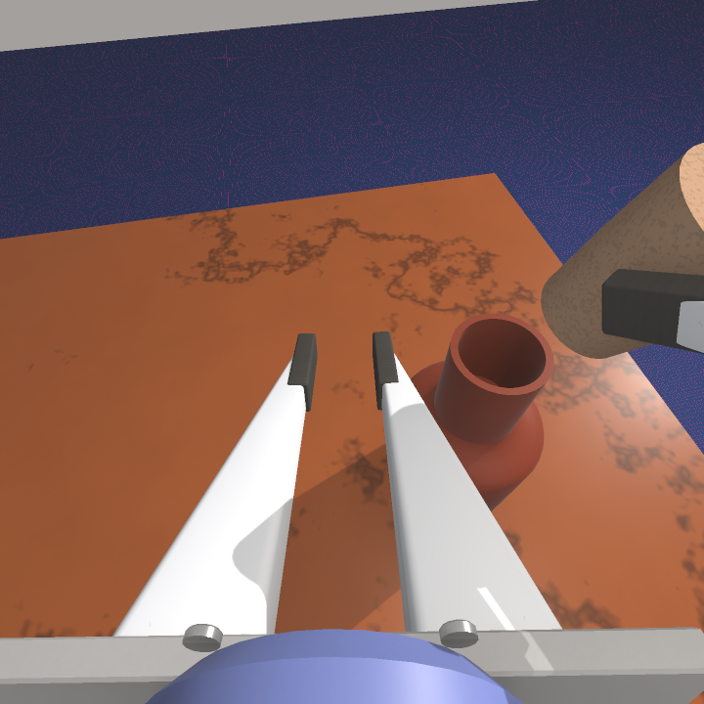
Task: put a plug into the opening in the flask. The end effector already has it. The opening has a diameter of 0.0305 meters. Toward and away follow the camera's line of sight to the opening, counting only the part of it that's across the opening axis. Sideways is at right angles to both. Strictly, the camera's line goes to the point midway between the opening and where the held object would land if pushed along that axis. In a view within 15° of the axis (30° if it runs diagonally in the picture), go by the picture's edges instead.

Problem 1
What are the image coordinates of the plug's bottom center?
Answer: (584, 312)
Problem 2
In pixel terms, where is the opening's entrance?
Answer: (501, 351)
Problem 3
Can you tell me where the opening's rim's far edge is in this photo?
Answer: (517, 324)
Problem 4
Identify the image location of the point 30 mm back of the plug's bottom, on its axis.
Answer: (698, 246)
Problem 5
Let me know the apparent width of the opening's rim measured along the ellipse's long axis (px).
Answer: 90 px
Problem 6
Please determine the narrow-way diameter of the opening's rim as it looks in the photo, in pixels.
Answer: 66 px
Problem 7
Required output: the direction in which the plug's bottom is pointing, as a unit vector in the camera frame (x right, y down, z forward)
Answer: [-0.20, 0.35, 0.92]
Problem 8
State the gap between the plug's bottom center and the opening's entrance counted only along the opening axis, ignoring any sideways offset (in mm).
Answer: 34.6 mm
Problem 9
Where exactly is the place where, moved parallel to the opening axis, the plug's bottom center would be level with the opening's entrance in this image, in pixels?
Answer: (538, 380)
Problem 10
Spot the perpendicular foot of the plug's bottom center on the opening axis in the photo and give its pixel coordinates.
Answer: (535, 280)
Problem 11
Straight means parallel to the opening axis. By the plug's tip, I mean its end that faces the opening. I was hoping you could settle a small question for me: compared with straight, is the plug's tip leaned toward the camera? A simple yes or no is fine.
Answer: No
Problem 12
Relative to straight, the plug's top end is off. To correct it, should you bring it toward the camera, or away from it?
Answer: away
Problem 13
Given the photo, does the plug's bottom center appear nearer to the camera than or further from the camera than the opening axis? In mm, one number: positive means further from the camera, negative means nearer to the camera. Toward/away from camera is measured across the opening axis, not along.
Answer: -4.3
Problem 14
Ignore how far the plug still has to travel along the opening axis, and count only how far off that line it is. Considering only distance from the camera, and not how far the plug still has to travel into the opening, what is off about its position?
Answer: It is too close to the camera
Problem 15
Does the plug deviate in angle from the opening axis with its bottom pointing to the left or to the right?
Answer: Left
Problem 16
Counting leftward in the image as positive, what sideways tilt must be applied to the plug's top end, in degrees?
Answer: 19°
